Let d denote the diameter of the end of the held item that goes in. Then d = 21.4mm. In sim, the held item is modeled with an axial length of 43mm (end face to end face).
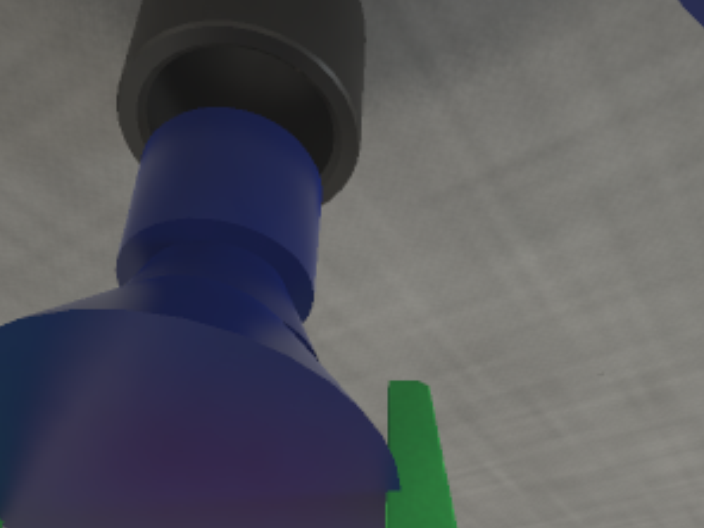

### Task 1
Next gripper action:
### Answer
It's lined up and straight, so slide it straight in.

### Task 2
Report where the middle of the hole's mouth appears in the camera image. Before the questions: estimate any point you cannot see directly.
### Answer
(240,136)

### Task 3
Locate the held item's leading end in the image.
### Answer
(234,179)

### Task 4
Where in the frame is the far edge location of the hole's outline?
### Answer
(230,203)

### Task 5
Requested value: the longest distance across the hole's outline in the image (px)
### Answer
193

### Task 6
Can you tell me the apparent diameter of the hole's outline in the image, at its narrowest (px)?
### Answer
147

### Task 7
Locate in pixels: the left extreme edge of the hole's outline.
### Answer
(145,112)

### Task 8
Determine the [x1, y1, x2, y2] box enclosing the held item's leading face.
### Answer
[147, 107, 317, 238]

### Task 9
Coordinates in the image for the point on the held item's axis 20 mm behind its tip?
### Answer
(213,309)

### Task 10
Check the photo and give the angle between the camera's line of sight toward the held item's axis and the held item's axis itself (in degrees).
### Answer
44

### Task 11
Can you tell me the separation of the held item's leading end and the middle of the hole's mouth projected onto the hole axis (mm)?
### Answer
8

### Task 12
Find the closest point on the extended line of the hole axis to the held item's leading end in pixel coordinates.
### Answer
(234,179)

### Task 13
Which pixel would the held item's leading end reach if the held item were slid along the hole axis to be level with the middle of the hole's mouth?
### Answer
(240,136)
